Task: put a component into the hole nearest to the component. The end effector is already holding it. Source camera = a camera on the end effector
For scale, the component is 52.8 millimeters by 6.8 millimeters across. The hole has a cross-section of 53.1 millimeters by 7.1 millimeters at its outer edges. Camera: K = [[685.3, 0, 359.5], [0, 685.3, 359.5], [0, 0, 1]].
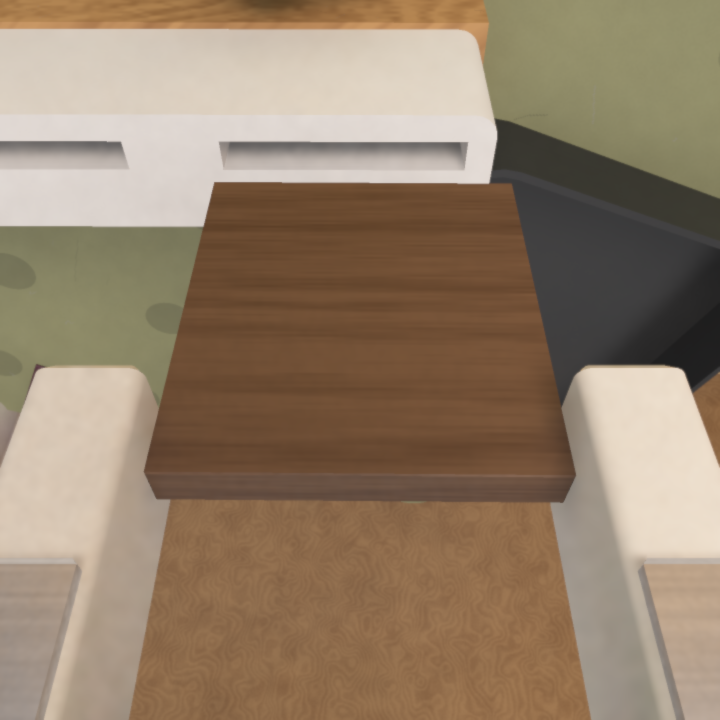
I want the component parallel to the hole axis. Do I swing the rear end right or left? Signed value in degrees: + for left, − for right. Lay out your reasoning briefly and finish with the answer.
Leading end at (362, 197)
50 mm back along its center line: (360, 425)
If it were straight, that would be at (362, 428)
The difference has a component of 2.0 px left
At about 7.42 px/mm, that's 2.0 / 7.42 = 0.3 mm
Its rear end leans asin(0.3 / 50) = 0° that way
Answer: 0

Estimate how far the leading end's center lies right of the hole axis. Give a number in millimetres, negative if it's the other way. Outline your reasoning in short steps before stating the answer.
Leading end at (362, 197), hole at (343, 156)
Gap along the axis ≈ 26.7 mm
Pushed straight in, it lands at (362, 116)
Its miss has a component of 18.5 px right
Scale that way ≈ 4.73 px/mm
Offset = 18.5 / 4.73 = 3.9 mm
Answer: 3.9

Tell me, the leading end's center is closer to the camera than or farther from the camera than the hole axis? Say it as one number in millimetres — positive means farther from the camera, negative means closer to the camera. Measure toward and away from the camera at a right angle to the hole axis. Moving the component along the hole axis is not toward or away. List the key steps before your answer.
Leading end at (362, 197), hole at (343, 156)
Gap along the axis ≈ 26.7 mm
Pushed straight in, it lands at (362, 116)
Its miss has a component of 39.8 px closer to the camera
Scale that way ≈ 4.19 px/mm
Offset = 39.8 / 4.19 = 9.5 mm
Answer: -9.5

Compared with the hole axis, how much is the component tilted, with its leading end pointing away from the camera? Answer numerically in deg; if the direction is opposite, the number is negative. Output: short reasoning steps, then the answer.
If it were straight, the component would be seen about 37° from end-on
It's seen about 37° from end-on
Its rear end leans 37 - 37 = 0°
Answer: 0

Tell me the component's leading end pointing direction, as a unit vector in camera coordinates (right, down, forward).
[0.01, -0.77, 0.64]
